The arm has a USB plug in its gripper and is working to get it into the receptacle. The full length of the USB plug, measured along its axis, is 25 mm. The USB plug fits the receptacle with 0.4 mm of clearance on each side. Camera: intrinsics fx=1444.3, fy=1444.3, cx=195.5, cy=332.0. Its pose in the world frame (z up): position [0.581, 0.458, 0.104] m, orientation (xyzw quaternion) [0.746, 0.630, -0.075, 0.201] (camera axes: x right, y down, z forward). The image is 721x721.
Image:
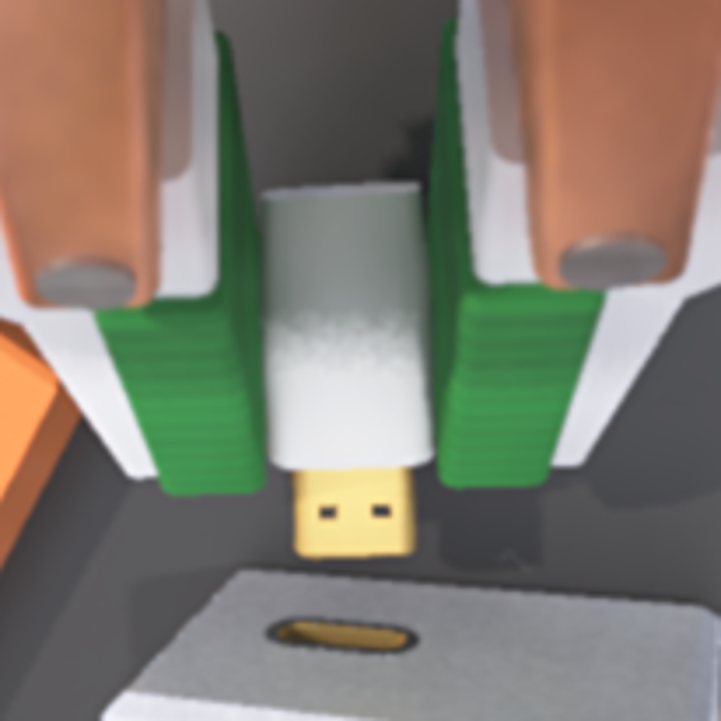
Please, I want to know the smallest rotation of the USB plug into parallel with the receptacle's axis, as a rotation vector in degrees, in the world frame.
[0, 0, 0]
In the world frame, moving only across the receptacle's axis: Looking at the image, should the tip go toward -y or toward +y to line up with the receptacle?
-y
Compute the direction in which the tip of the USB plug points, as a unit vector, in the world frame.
[0.99, -0.14, 0.00]
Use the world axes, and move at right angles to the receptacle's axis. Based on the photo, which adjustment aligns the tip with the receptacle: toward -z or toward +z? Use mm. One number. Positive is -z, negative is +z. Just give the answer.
-1.0
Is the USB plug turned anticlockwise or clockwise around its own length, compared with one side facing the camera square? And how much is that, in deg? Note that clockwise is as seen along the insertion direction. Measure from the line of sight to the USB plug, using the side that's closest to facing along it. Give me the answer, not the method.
0.1° clockwise
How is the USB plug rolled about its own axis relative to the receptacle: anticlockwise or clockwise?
Anticlockwise
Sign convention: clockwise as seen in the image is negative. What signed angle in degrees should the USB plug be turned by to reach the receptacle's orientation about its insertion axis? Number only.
-16.0
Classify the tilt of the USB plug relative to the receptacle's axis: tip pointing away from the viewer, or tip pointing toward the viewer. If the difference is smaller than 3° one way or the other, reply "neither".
neither
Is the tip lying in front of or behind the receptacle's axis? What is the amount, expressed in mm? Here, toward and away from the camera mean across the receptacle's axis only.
0.7 mm behind
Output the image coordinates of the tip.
(356,551)
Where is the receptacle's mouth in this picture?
(341,636)
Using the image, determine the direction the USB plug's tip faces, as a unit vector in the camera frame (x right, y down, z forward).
[0.07, 0.98, 0.20]
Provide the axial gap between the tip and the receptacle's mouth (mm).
6.0
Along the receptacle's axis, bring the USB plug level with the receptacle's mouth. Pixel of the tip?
(359,631)
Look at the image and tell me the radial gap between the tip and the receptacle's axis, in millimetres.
1.5
